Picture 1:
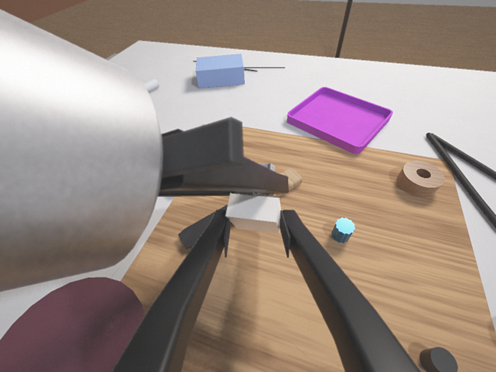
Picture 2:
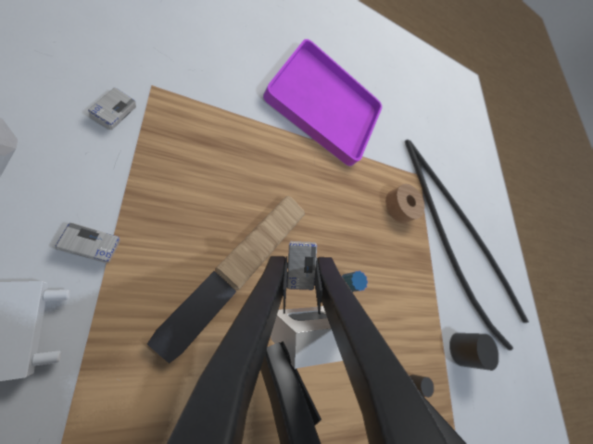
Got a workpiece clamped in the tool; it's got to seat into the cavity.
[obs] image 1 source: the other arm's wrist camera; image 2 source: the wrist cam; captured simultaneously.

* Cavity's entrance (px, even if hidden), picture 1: [258, 205]
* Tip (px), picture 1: [262, 196]
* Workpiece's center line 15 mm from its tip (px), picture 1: [264, 178]
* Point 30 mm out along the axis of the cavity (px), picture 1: [264, 169]
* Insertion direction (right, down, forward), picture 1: [-0.16, 0.92, -0.36]
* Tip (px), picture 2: [300, 287]
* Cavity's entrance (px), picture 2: [309, 315]
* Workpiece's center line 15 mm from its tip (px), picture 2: [301, 262]
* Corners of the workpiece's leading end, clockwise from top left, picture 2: [288, 285], [312, 286], [312, 290], [288, 289]
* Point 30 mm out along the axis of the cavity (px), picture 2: [311, 259]
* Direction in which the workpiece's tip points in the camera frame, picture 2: [-0.05, 0.99, 0.14]
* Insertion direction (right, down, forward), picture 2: [-0.04, 1.00, -0.02]
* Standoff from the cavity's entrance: 12.1 mm
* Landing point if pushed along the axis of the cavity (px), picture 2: [299, 308]
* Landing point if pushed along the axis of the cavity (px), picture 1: [260, 210]
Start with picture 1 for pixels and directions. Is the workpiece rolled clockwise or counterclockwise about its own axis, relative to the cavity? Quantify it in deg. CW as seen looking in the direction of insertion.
22° clockwise
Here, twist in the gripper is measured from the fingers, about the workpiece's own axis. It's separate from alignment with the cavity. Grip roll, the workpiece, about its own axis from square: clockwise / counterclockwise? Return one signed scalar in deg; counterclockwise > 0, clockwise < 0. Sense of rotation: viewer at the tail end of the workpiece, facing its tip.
0
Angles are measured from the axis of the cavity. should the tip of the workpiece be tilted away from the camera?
no
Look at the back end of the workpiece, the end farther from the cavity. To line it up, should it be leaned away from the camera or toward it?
Away
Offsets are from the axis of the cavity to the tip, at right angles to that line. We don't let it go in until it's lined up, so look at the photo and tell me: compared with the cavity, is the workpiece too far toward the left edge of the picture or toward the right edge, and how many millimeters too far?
Toward the right edge, 2.2 mm
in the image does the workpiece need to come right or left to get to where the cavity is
left
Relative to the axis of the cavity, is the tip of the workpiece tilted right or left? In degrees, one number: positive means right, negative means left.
4
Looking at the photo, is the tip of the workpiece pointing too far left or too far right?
It's pointing too far right.
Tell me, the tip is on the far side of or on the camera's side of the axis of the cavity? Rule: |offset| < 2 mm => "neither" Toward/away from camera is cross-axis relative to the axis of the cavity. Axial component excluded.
Far side
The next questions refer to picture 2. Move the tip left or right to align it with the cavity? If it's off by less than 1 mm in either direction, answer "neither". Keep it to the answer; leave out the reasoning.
Right
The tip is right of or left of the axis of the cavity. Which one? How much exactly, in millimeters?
5.7 mm left
